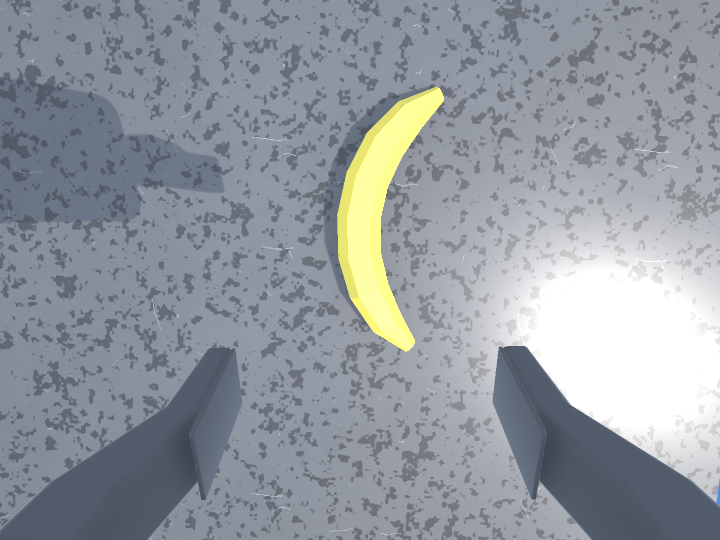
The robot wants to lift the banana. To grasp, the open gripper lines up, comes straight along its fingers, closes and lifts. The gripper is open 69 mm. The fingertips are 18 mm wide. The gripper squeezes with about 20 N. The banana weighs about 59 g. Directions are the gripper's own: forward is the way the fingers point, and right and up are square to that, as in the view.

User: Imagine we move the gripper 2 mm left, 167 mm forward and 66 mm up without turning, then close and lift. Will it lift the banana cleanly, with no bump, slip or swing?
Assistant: No

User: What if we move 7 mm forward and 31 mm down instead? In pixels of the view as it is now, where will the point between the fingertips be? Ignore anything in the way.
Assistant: (367, 446)

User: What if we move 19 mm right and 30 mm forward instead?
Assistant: (425, 321)

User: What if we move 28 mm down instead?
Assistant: (367, 457)

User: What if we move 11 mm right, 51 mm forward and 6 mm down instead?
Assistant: (394, 308)

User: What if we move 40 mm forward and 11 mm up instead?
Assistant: (365, 281)

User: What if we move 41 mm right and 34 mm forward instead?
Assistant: (489, 315)

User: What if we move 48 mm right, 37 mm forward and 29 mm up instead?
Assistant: (514, 229)

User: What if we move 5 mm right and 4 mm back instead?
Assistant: (385, 384)
